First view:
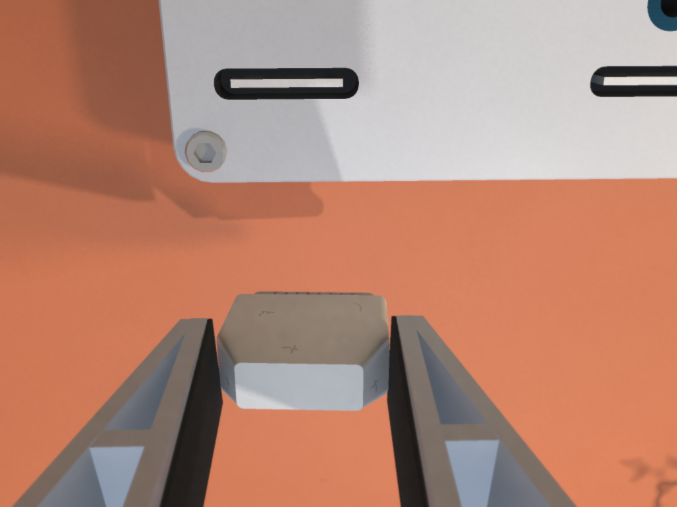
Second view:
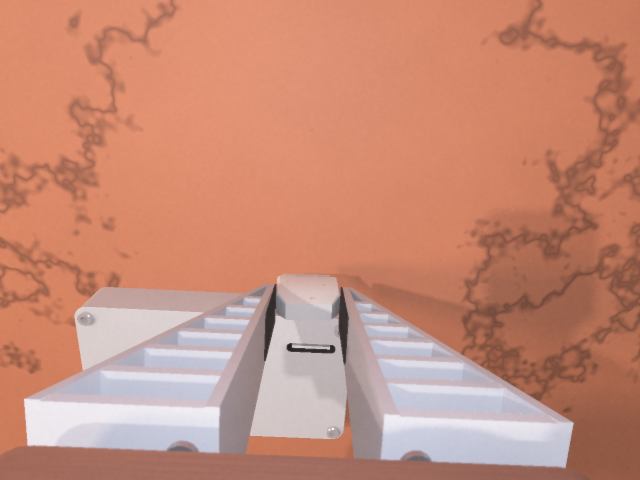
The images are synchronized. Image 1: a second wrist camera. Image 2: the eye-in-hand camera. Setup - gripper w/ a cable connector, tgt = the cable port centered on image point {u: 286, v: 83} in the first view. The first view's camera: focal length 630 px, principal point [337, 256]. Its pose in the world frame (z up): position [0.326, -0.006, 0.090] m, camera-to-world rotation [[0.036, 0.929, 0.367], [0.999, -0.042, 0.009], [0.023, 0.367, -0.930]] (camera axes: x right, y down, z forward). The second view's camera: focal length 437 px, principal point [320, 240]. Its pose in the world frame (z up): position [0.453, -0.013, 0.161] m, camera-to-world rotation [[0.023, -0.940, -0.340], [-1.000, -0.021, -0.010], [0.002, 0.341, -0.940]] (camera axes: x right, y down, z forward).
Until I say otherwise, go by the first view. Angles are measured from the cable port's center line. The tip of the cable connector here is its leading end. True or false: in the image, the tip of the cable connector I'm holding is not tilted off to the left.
True
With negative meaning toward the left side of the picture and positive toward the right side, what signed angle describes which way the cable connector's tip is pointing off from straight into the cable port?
+4°
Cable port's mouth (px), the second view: [311, 348]
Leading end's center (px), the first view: [314, 302]
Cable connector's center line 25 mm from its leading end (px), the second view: [308, 308]
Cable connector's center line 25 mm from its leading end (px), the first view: [300, 376]
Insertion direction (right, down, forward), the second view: [0.00, -0.34, 0.94]
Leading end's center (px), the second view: [306, 278]
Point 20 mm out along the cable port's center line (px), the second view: [310, 375]
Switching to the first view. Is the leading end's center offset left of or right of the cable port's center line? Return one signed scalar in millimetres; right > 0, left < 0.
8
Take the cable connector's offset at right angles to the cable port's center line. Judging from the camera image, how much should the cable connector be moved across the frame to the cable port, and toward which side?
8 mm toward the left
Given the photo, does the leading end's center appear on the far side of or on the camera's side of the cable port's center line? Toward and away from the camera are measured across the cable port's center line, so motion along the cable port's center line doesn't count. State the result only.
Far side
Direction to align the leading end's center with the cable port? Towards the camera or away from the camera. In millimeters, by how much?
Towards, 36 mm
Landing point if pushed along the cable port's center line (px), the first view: [314, 294]
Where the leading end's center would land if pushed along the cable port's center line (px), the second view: [306, 275]
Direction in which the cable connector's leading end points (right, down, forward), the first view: [0.04, -0.34, 0.94]
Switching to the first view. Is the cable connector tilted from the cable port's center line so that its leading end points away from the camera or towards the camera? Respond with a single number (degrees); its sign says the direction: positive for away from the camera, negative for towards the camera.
1
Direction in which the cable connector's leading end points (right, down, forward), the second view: [-0.06, -0.37, 0.93]
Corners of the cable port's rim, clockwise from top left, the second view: [286, 342], [335, 345], [335, 353], [286, 351]
